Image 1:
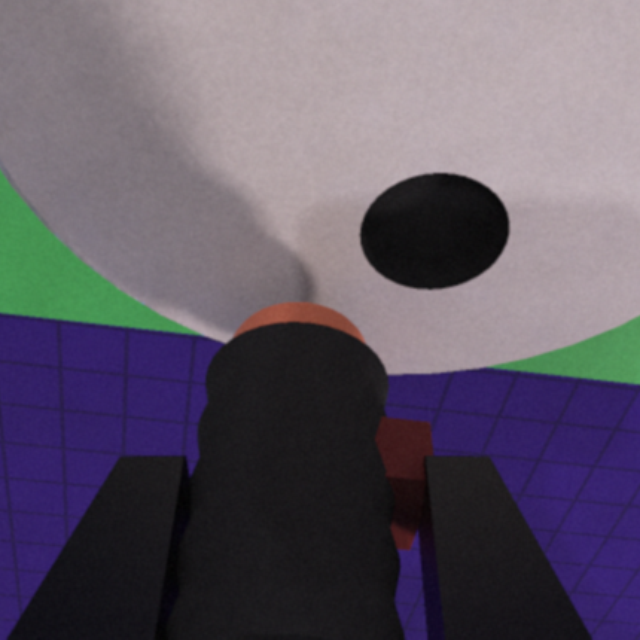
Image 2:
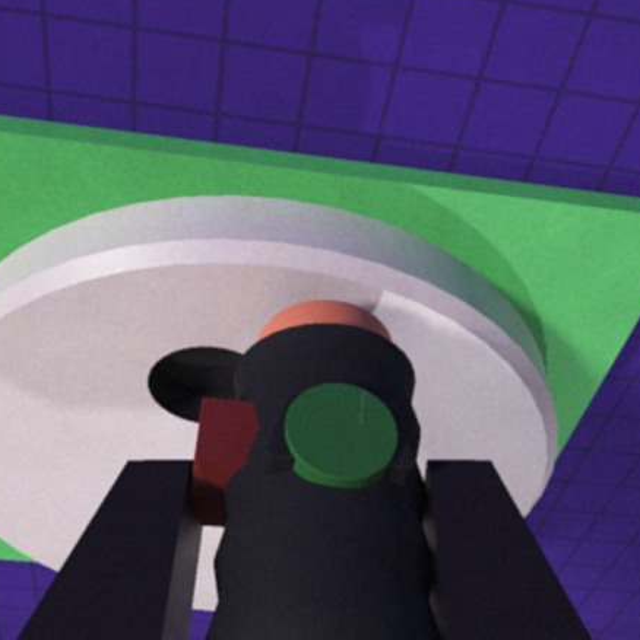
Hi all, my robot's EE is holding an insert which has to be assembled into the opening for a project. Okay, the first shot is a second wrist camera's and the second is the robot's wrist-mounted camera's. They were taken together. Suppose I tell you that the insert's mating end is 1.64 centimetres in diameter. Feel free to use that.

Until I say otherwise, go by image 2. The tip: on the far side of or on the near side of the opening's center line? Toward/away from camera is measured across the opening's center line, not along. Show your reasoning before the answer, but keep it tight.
Image 2: tip at (324, 344), opening at (210, 387)
Image 1: tip at (299, 349), opening at (434, 234)
Let g be the gap along the axis, d the offset away from image 2's camera, and s the offset to the right in image 2
s ≈ 14.1 mm
In image 2 it looks -6.6 mm out along the axis: 0.79 g + 0.61 d - 0.05 s = -6.6
In image 1 it looks 11.2 mm out along the axis: 0.63 g - 0.74 d - 0.23 s = 11.2
Solving: g = 4.6 mm, d = -15.6 mm
So: near side
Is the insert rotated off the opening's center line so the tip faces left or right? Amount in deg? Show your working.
Tip at (324, 344)
30 mm back along its center line: (323, 589)
If it were straight, that would be at (322, 589)
The difference has a component of 1.7 px right
At about 10.65 px/mm, that's 1.7 / 10.65 = 0.2 mm
Its rear end leans asin(0.2 / 30) = 0° that way
So: 0°
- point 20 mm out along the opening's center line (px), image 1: (455, 365)
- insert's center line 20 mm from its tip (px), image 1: (292, 493)
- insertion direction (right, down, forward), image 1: [0.00, -0.60, 0.80]
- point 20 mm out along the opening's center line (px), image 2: (191, 523)
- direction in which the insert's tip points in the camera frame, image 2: [-0.01, -0.65, 0.76]
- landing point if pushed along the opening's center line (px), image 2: (325, 317)
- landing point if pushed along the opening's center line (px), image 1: (300, 322)
